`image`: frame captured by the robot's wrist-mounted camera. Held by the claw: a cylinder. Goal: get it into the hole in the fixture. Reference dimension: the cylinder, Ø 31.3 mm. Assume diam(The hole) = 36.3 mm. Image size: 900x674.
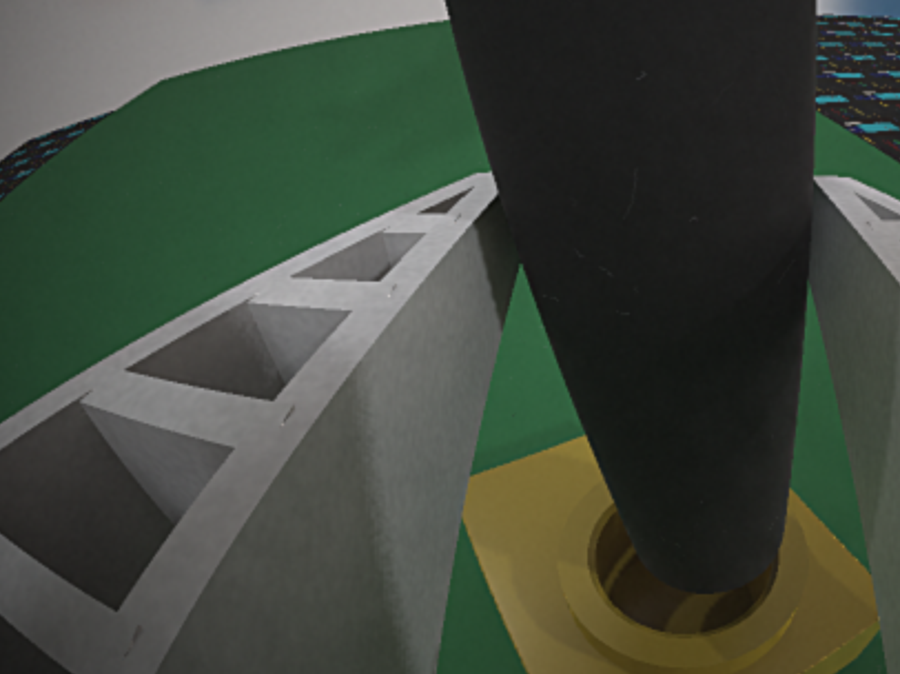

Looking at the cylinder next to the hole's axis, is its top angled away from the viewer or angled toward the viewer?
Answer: Toward

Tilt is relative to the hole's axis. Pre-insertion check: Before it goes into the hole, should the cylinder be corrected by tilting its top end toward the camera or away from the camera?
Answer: Its top end should be tilted 8° away from the camera.

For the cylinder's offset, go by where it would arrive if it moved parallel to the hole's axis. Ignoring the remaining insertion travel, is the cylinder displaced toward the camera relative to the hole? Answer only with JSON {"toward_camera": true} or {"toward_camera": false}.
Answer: {"toward_camera": false}

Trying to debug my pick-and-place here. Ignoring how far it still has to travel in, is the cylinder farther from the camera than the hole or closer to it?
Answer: Farther

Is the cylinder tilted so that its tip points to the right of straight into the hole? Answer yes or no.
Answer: yes

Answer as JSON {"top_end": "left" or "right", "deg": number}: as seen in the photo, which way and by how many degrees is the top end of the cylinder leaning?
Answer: {"top_end": "left", "deg": 6}

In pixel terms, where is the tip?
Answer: (707, 523)

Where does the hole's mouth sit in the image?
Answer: (683, 551)

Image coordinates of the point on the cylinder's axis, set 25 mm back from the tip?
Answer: (698, 464)

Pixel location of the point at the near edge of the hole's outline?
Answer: (676, 631)

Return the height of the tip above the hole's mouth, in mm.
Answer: 4

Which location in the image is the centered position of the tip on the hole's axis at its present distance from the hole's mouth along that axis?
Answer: (683, 542)

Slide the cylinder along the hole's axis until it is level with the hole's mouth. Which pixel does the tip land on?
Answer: (706, 532)
